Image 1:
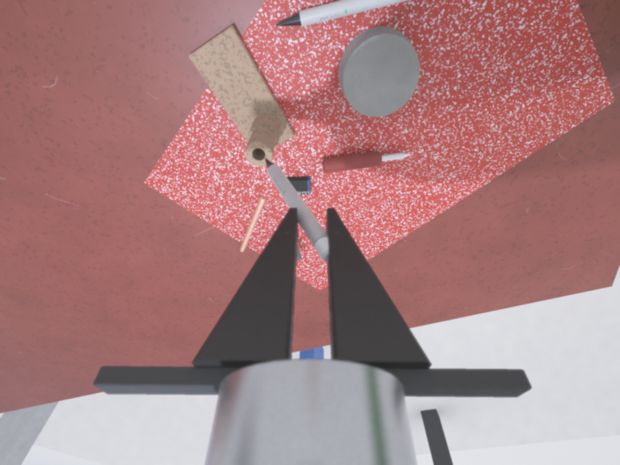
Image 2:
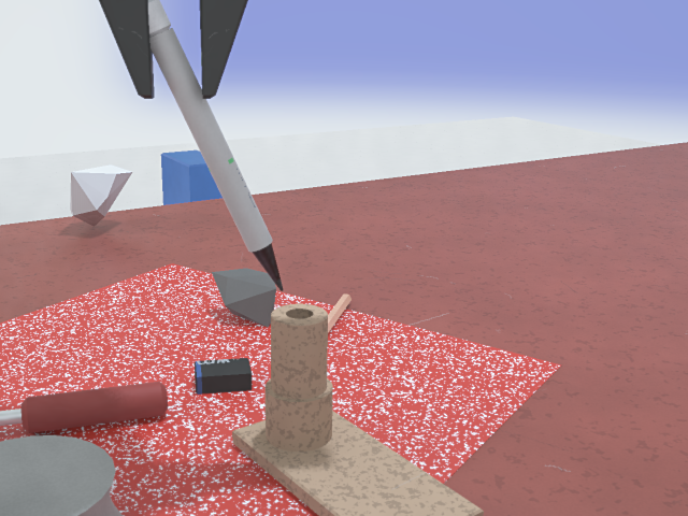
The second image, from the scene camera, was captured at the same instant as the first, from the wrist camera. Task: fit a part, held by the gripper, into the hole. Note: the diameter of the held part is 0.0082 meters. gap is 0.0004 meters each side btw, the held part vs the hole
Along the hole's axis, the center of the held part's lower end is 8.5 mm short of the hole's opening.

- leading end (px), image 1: (265, 158)
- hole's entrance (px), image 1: (258, 154)
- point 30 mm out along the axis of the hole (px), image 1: (251, 177)
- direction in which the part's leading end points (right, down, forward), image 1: [-0.40, -0.61, 0.68]
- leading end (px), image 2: (282, 290)
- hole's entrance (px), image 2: (299, 313)
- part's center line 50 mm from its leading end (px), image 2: (213, 146)
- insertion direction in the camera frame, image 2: [-0.02, 0.95, 0.30]
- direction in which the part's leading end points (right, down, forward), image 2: [0.38, 0.86, 0.33]
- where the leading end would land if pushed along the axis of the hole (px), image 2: (282, 315)
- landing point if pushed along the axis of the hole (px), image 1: (267, 152)

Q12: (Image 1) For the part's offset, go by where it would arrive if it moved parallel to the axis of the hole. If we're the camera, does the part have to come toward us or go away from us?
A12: away from us

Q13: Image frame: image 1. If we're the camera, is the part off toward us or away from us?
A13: toward us

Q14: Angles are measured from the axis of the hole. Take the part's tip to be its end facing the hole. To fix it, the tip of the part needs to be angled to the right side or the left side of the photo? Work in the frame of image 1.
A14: It needs to be angled to the right side.
